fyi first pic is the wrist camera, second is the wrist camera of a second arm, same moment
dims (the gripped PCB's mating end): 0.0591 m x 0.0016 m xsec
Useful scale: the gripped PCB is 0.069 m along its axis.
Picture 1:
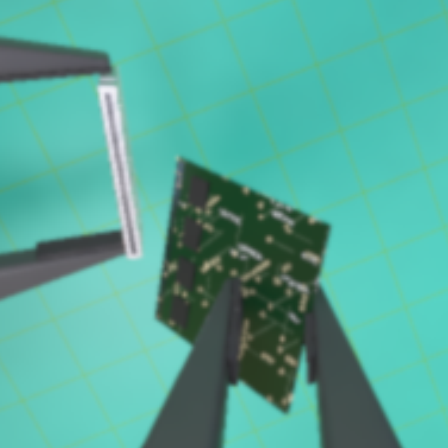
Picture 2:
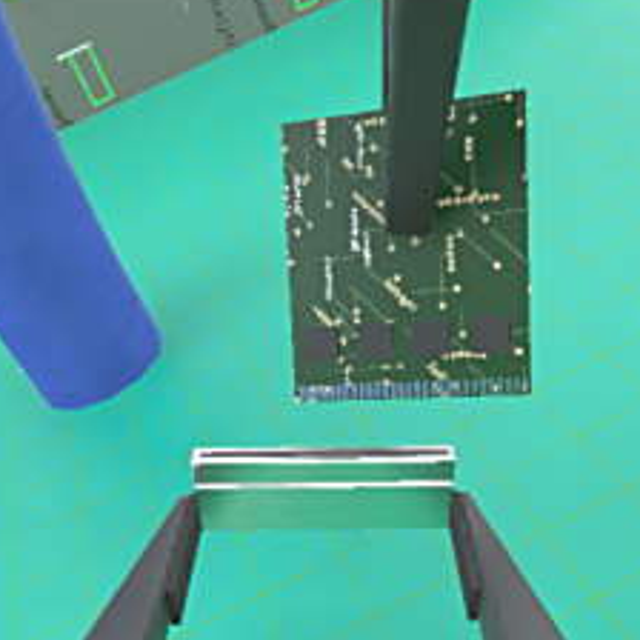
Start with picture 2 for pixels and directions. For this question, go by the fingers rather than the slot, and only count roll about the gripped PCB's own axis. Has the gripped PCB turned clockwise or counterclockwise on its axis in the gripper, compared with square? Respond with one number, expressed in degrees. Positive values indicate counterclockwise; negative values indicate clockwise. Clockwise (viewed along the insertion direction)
-16
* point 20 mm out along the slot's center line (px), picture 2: (321, 383)

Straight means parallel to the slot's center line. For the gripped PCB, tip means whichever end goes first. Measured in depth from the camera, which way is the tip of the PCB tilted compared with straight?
Toward the camera

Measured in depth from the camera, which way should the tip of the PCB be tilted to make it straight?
Away from the camera
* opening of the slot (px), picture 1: (121, 179)
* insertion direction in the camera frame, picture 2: [0.00, 0.77, 0.64]
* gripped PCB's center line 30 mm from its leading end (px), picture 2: (404, 274)

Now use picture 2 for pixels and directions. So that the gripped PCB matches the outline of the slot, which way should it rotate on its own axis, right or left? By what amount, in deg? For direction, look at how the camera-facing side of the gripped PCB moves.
right, 18°
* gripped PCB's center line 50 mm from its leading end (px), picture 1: (264, 298)
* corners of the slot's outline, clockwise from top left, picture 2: (202, 452), (445, 449), (446, 454), (201, 457)

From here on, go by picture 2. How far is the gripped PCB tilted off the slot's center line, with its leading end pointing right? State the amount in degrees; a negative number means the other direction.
+3

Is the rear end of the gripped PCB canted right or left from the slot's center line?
left
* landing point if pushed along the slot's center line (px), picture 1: (166, 229)
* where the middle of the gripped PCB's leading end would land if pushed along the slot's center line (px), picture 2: (407, 421)
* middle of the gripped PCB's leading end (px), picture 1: (167, 240)
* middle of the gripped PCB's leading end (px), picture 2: (408, 398)

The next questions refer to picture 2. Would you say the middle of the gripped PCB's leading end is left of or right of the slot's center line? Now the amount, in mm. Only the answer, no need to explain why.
right, 20 mm

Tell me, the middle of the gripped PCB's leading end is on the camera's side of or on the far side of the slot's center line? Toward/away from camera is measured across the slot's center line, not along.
far side

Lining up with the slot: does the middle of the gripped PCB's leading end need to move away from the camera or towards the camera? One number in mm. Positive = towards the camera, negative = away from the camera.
+13
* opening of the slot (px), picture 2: (323, 453)
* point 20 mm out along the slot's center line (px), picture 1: (120, 207)
